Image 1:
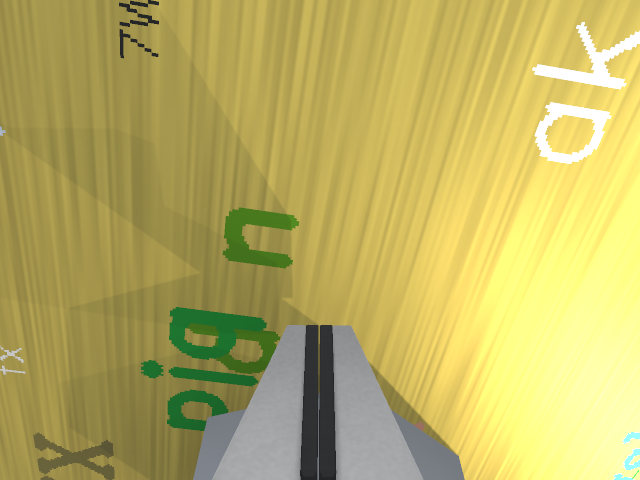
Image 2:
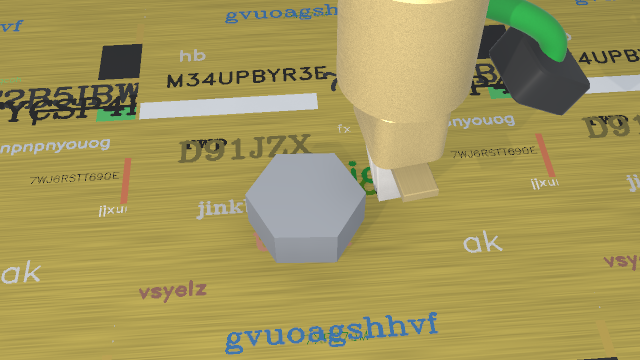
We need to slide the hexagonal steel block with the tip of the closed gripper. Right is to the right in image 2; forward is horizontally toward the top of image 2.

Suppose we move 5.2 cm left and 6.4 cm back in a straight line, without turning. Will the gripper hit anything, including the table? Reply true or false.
true
